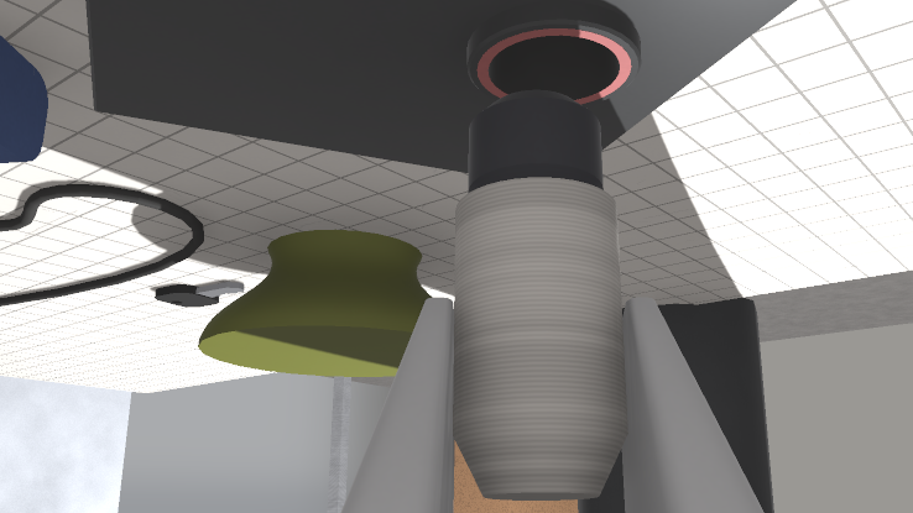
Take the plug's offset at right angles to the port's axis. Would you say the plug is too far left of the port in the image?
Yes
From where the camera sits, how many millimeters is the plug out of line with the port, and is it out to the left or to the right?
2.7 mm, to the left
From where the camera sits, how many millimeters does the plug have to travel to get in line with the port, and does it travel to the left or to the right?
2.7 mm, to the right
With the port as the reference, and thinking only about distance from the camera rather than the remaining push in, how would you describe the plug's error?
Closer to the camera than the target
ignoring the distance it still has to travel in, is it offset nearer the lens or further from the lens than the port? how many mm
nearer the lens, 1.3 mm
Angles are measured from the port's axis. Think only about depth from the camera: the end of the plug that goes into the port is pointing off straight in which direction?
Away from the camera
